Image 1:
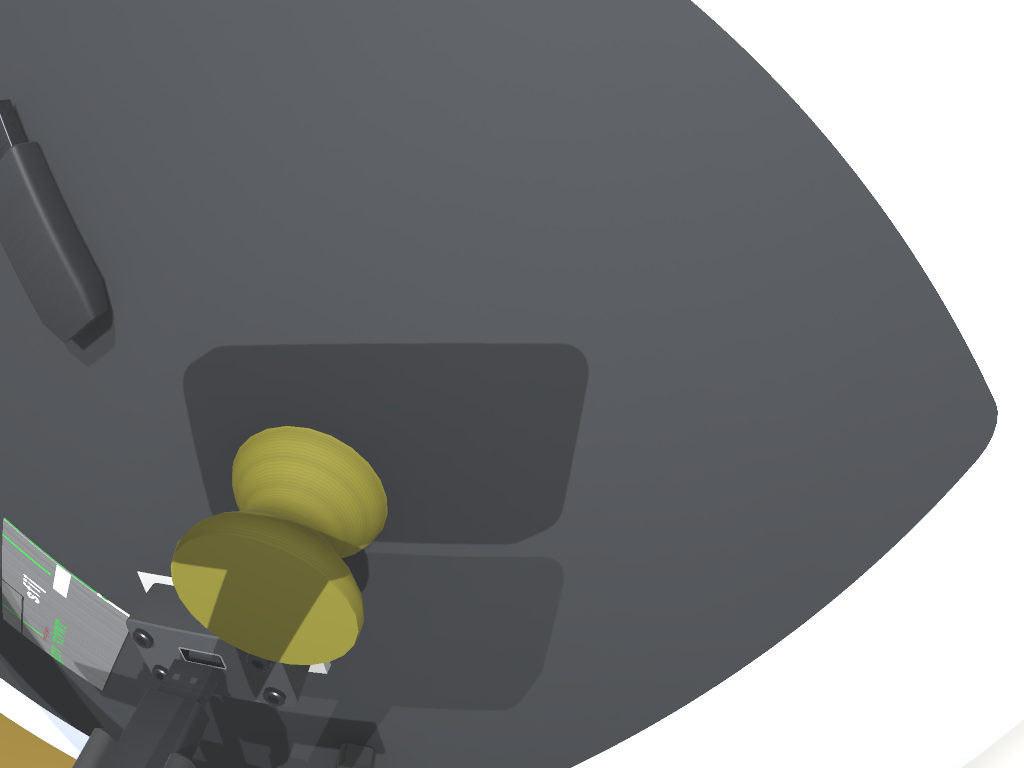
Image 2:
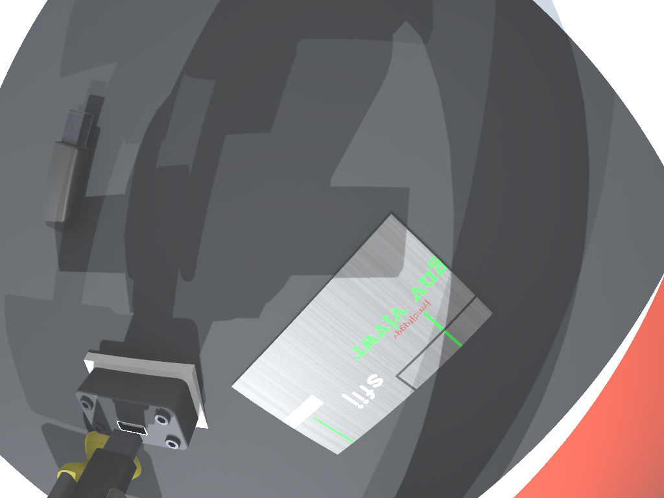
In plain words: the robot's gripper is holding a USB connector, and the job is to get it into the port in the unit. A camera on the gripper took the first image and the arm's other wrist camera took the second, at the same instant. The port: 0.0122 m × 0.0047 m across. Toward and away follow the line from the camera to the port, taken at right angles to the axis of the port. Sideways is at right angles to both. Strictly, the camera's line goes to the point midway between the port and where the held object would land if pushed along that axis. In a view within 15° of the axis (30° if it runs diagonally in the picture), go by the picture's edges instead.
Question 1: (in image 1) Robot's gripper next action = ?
It's lined up and straight, so guide it straight in.
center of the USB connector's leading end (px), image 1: [196, 668]
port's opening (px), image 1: [202, 658]
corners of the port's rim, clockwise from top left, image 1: [179, 648], [219, 655], [225, 668], [185, 660]
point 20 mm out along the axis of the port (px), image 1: [171, 717]
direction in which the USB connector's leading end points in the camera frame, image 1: [-0.03, -0.34, 0.94]
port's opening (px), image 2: [131, 428]
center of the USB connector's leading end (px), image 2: [128, 434]
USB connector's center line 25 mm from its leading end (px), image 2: [103, 484]
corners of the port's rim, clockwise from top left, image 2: [117, 421], [143, 426], [146, 434], [121, 429]
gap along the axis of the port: 3.6 mm
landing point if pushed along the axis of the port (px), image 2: [131, 428]
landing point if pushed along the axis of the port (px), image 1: [202, 658]
